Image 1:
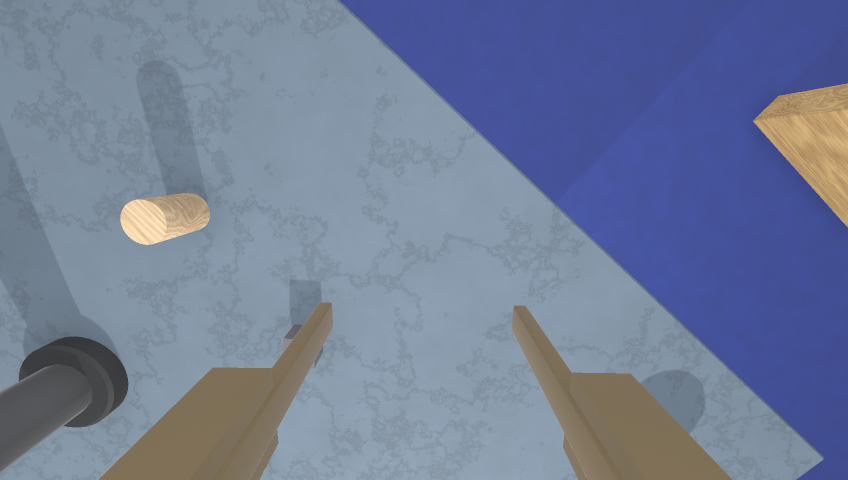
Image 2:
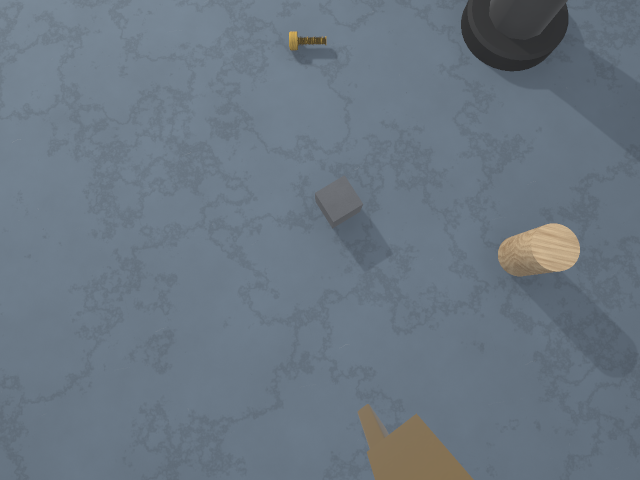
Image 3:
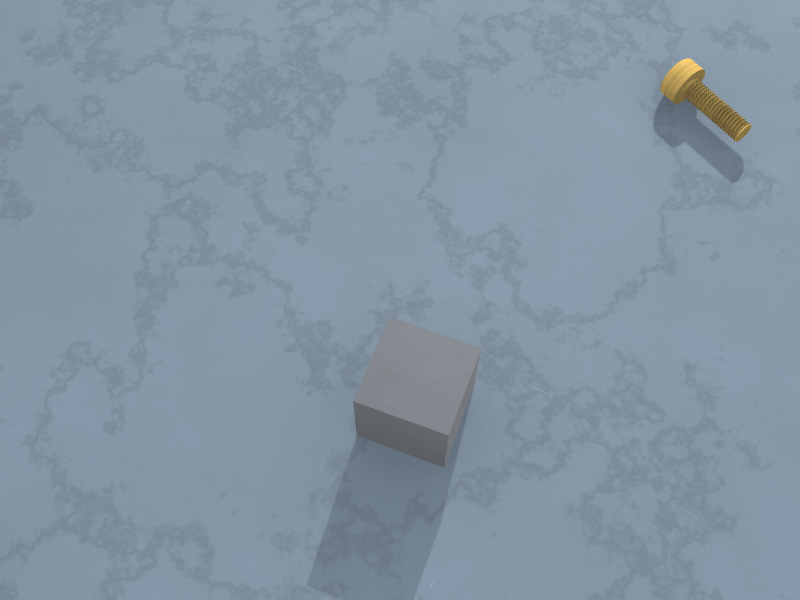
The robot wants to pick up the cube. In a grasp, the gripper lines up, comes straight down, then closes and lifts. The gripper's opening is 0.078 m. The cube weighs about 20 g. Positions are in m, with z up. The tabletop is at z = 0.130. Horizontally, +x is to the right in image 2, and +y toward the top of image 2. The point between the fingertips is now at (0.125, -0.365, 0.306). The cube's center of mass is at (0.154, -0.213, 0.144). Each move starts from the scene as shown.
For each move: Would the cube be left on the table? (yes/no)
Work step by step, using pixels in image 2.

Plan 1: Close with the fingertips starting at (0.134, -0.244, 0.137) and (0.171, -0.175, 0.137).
Open fingertips: (314, 240) and (357, 162)
Their height above the table: 0.007 m
Way in: clear.
The fingers overlap it by 0.021 m from their tips.
Width at the pads: 0.035 m
Once gripped, the pads press on it about 5° from head-on.
Weight: about 20 g
Center of mass: (338, 202), 0.003 m horizontally from the middle of where it's gripped
The pads can hold that.
Answer: no

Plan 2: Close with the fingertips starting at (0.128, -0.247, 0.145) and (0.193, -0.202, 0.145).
Open fingertips: (307, 242) and (384, 190)
Their height above the table: 0.015 m
Way in: clear.
The fingers overlap it by 0.014 m from their tips.
Width at the pads: 0.027 m
Once gripped, the pads press on it head-on.
Weight: about 20 g
Center of mass: (338, 202), 0.012 m horizontally from the middle of where it's gripped
The pads can hold that.
Answer: no

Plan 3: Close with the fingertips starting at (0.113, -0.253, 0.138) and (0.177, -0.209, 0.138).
Open fingertips: (289, 251) and (365, 199)
Their height above the table: 0.008 m
Way in: clear.
The fingers overlap it by 0.020 m from their tips.
Width at the pads: 0.029 m
Once gripped, the pads press on it about 5° from head-on.
Weight: about 20 g
Center of mass: (338, 202), 0.011 m horizontally from the middle of where it's gripped
The pads can hold that.
Answer: no

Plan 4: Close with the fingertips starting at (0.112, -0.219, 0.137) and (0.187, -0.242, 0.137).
Open fingertips: (289, 212) and (377, 238)
Their height above the table: 0.007 m
Way in: clear.
The fingers overlap it by 0.021 m from their tips.
They meet a corner or a slope.
That's too steep for friction to hold.
Answer: yes

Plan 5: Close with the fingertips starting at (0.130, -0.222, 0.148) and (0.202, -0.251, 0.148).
Open fingertips: (309, 212) and (398, 247)
Their height above the table: 0.018 m
Way in: clear.
The fingers overlap it by 0.010 m from their tips.
They only catch its edge, so the first finger pushes it aside.
Answer: yes

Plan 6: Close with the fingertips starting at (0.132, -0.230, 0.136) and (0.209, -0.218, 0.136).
Open fingertips: (312, 224) and (403, 210)
Their height above the table: 0.006 m
Way in: clear.
The fingers overlap it by 0.022 m from their tips.
They meet a corner or a slope.
That's too steep for friction to hold.
Answer: yes
